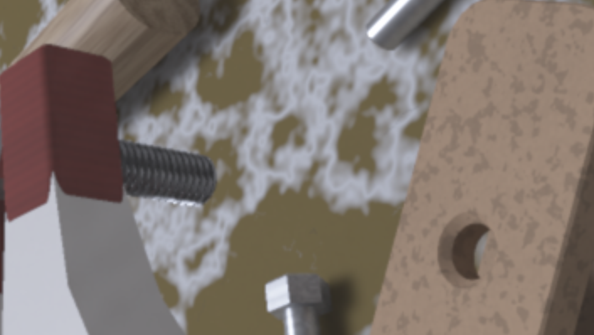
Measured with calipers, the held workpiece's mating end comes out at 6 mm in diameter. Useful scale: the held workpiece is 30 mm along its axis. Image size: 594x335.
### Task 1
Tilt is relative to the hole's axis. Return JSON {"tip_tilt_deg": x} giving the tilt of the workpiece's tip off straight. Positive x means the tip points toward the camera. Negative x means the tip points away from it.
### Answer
{"tip_tilt_deg": -5}
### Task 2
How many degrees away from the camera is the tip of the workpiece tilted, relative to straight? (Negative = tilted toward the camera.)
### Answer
5°
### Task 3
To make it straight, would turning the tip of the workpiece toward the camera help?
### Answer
Yes
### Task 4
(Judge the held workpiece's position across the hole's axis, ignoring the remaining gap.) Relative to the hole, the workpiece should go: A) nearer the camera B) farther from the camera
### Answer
B
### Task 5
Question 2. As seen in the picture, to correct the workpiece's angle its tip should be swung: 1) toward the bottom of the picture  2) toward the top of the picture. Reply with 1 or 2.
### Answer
1
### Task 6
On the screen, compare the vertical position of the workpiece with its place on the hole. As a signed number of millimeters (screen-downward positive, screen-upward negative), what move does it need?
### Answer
+0.9 mm
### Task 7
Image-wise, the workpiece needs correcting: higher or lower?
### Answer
Lower
